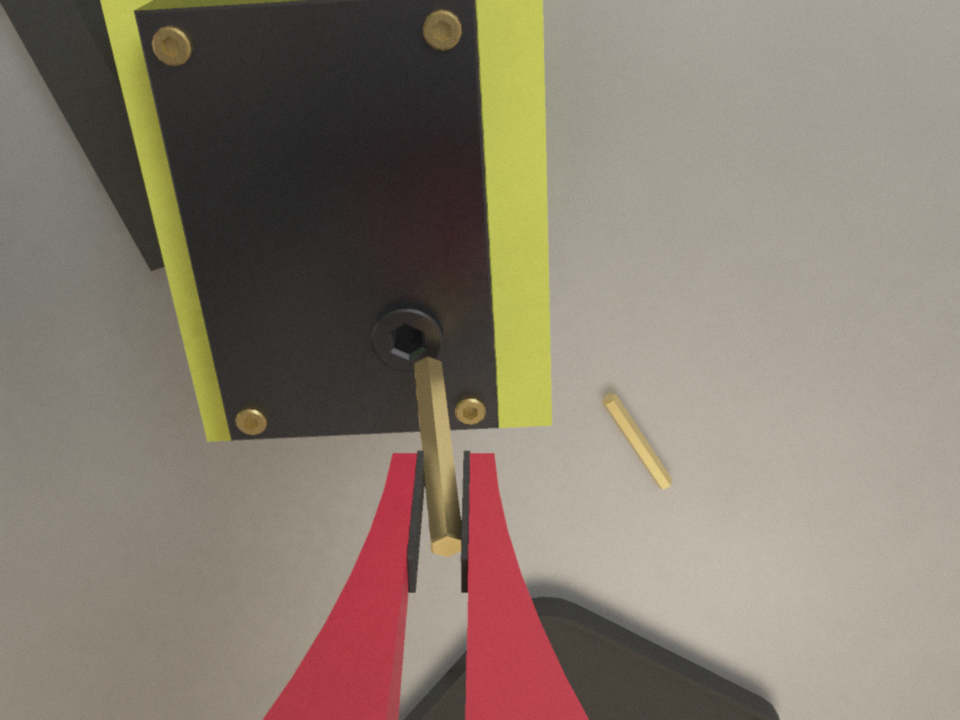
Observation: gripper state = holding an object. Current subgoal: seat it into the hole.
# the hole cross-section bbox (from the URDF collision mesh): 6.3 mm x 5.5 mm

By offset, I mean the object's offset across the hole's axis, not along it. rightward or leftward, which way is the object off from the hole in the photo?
rightward
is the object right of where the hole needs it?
yes
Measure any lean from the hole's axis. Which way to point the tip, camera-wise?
Away from the camera.
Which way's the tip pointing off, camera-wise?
Toward the camera.
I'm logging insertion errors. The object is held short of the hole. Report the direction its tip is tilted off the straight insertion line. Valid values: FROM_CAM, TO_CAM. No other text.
TO_CAM
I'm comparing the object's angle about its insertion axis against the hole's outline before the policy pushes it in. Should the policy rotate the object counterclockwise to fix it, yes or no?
Yes.
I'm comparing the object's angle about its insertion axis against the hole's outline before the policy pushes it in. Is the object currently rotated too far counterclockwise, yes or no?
No.
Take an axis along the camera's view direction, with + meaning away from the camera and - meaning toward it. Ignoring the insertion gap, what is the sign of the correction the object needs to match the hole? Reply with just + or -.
-
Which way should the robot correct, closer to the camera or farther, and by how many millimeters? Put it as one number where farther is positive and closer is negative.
-3.1 mm
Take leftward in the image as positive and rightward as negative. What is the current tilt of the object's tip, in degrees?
7.7°
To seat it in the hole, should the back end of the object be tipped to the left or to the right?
left
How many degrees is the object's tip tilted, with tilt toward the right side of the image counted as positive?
-7.7°
